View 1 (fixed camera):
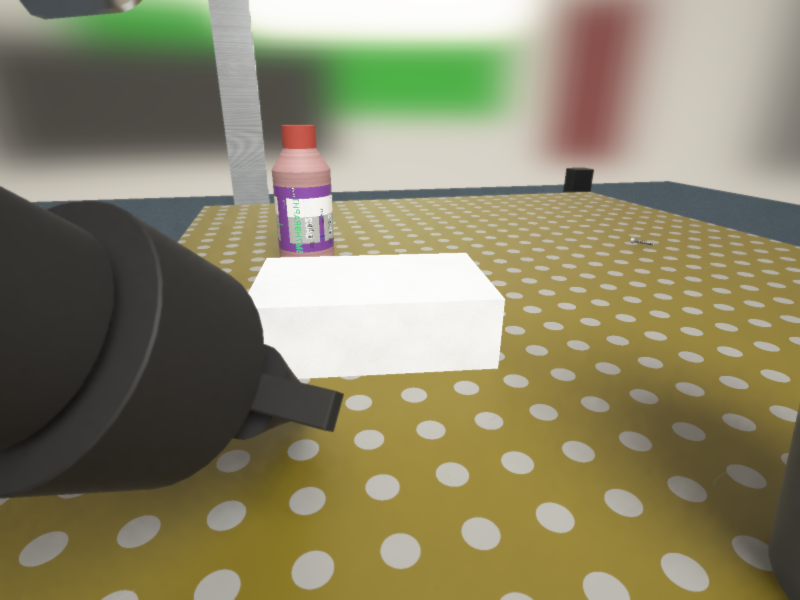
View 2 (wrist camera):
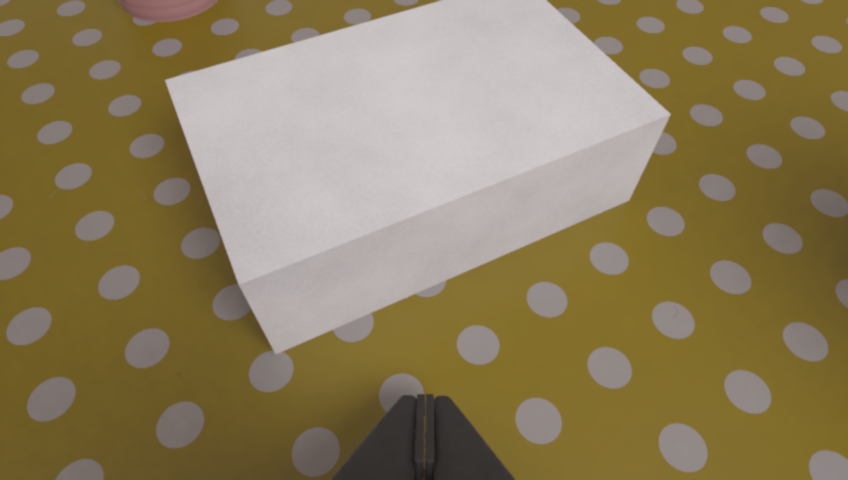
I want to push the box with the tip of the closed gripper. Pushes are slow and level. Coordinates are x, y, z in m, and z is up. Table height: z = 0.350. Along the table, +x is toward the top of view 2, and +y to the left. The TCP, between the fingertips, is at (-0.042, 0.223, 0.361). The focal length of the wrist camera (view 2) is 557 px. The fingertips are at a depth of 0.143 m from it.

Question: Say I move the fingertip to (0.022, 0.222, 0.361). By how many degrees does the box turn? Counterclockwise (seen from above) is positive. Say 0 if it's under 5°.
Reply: 0

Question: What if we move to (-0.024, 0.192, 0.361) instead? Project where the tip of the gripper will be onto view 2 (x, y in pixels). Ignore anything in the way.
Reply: (538, 347)
